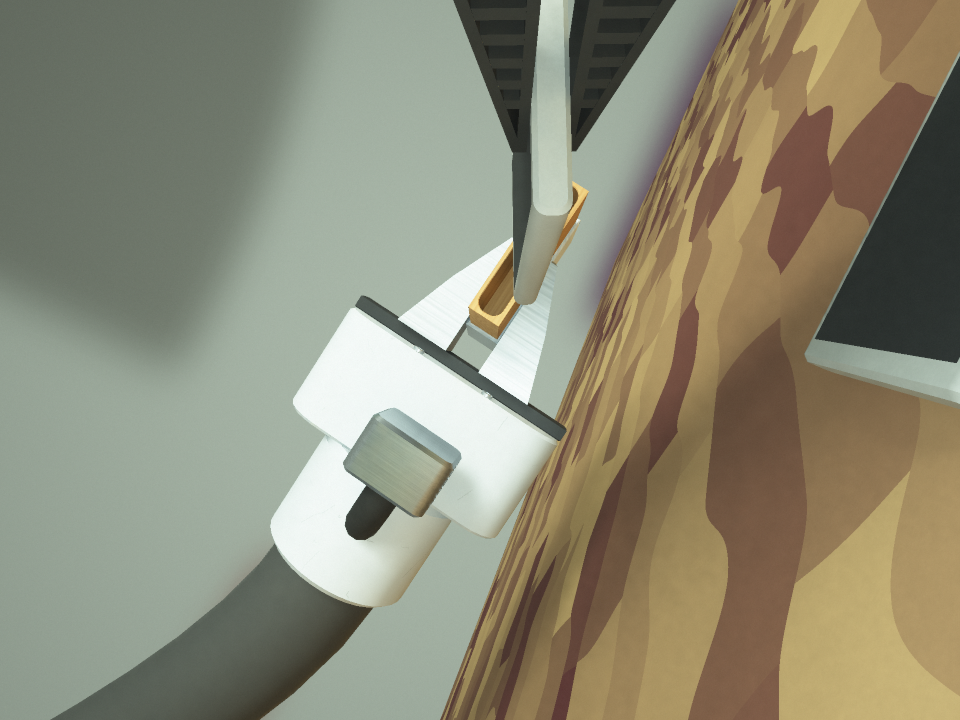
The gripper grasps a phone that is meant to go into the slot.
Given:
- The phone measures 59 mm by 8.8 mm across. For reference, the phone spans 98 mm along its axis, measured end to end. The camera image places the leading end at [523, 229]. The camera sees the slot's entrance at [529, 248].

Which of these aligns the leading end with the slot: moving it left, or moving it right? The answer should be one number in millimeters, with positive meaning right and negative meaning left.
+3.3
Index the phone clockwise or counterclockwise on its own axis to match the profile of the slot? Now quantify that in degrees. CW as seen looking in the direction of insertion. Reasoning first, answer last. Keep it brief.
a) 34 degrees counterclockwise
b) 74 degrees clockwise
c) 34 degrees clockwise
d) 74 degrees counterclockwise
Across its leading end, its midline runs from [515, 229] to [532, 229]
Matched to the slot, that would run from [517, 225] to [530, 234]
So it's rolled about 34° counterclockwise
=> c
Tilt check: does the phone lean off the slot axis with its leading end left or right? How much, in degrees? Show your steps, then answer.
Leading end at [523, 229]
50 mm back along its center line: [534, 175]
If it were straight, that would be at [533, 175]
The difference has a component of 0.4 px right
At about 3.32 px/mm, that's 0.4 / 3.32 = 0.1 mm
Its rear end leans asin(0.1 / 50) = 0° that way
=> 0 degrees
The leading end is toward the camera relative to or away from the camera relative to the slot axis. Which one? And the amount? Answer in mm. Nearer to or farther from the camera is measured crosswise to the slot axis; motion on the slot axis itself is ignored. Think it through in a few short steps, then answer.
Leading end at [523, 229], slot at [529, 248]
Gap along the axis ≈ 3.1 mm
Pushed straight in, it lands at [523, 232]
Its miss has a component of 14.5 px away from the camera
Scale that way ≈ 2.5 px/mm
Offset = 14.5 / 2.5 = 5.8 mm
=> away, 5.8 mm
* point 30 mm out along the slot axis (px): [535, 221]
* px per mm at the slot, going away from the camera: 2.5
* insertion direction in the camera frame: [0.01, 0.12, 0.99]
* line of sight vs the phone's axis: 19 degrees
